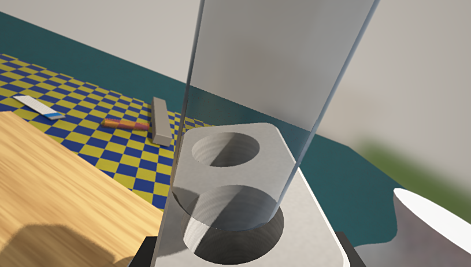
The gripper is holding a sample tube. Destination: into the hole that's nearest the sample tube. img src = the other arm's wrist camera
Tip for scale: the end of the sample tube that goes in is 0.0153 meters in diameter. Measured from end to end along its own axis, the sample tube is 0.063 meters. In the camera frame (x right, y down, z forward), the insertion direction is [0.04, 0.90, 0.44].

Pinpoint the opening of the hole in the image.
(232, 217)
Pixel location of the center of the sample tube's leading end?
(225, 188)
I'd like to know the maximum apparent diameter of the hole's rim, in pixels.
104 px
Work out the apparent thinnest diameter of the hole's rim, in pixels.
79 px
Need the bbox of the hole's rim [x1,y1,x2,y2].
[180, 184, 283, 264]
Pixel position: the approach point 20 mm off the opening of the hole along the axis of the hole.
(224, 102)
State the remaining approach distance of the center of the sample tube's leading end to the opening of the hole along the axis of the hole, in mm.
8.1 mm
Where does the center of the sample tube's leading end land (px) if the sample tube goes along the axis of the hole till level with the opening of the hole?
(228, 229)
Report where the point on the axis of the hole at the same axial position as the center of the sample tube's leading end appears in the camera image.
(229, 177)
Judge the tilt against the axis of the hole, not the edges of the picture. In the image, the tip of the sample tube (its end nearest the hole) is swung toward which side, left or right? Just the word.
left
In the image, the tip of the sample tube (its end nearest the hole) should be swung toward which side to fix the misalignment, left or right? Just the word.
right
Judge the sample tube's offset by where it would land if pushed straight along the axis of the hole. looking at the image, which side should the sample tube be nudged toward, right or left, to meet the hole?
right
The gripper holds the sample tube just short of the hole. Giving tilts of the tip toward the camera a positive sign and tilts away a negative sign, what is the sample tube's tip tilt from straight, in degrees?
-6°
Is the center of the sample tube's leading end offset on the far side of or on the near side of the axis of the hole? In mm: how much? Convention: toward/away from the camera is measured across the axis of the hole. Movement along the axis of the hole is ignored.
near side, 2.4 mm
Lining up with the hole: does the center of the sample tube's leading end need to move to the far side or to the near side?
far side
